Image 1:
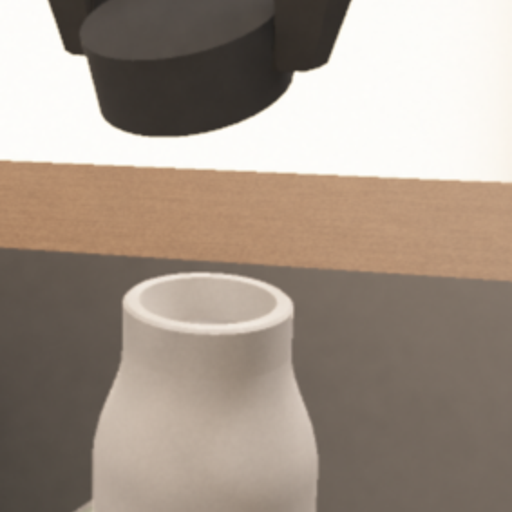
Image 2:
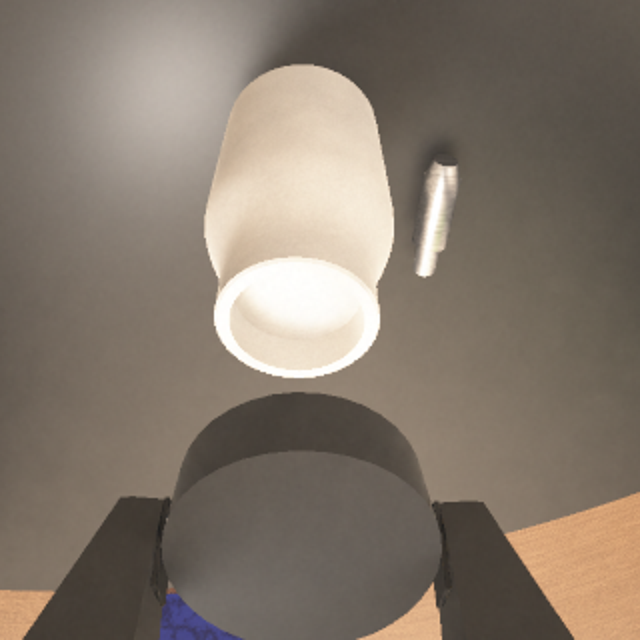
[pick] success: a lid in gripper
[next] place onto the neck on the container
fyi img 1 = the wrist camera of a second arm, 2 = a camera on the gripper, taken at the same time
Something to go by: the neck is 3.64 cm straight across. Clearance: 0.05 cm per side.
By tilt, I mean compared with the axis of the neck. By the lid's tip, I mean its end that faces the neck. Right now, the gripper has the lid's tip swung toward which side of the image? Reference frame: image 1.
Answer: Right
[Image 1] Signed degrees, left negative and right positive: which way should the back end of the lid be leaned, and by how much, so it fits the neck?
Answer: +11°
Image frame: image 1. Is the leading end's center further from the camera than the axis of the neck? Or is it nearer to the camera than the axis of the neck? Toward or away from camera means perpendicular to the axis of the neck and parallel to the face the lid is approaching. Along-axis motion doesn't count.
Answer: Nearer
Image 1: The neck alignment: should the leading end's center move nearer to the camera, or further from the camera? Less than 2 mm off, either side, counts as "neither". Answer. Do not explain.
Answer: Further
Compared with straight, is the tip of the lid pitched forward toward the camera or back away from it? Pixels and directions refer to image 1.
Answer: The tip is pitched back away from the camera.
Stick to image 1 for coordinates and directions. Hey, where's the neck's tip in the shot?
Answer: (207, 299)
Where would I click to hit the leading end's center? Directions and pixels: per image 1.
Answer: (195, 87)
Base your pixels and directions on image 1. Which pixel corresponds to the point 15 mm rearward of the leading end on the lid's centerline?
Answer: (181, 20)
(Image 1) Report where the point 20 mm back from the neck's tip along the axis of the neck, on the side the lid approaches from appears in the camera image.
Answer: (209, 210)
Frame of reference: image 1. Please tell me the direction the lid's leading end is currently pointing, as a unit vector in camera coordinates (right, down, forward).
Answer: [0.24, 0.82, 0.52]
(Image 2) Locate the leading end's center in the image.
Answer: (300, 495)
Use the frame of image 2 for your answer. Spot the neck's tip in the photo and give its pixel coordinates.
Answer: (296, 324)
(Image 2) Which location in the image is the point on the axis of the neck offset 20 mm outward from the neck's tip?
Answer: (295, 393)
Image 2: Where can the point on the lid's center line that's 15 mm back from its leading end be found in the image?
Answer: (301, 554)
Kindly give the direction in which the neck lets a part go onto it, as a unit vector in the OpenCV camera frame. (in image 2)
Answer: [-0.01, -0.49, 0.87]
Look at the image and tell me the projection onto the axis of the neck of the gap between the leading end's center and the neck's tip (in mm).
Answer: 47 mm
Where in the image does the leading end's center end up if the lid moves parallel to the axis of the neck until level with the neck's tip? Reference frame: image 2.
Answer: (303, 309)
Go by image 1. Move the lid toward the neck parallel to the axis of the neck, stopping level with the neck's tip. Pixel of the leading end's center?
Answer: (191, 304)
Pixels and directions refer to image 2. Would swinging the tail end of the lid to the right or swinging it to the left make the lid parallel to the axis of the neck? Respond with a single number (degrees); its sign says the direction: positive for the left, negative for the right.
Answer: 1
